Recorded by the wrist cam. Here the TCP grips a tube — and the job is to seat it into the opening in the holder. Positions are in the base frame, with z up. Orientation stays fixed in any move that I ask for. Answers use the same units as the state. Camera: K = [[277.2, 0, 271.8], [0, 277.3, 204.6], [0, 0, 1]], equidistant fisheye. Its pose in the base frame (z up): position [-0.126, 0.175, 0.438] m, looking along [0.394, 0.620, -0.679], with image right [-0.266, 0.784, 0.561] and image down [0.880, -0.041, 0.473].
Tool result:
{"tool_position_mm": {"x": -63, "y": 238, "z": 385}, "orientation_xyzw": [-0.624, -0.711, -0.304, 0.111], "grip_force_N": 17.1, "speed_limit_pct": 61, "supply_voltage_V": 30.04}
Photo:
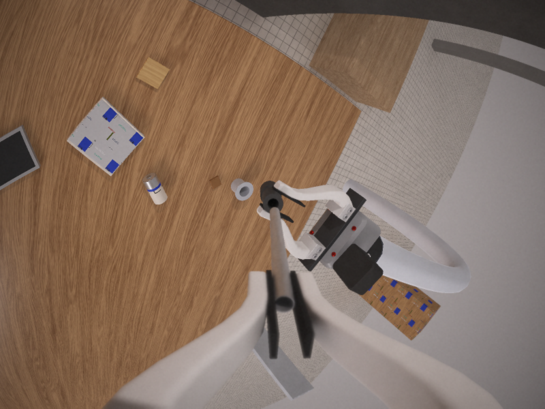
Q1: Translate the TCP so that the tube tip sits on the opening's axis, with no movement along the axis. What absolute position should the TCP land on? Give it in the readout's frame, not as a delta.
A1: {"x": -64, "y": 238, "z": 385}

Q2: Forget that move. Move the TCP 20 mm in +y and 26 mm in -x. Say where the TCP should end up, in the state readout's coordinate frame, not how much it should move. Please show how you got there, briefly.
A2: Now at {"x": -63, "y": 238, "z": 385}
Move by {"x": -26, "y": 20, "z": 0}
x: -63 - 26 = -89
y: 238 + 20 = 258
z: 385 + 0 = 385
Final answer: {"x": -89, "y": 258, "z": 385}
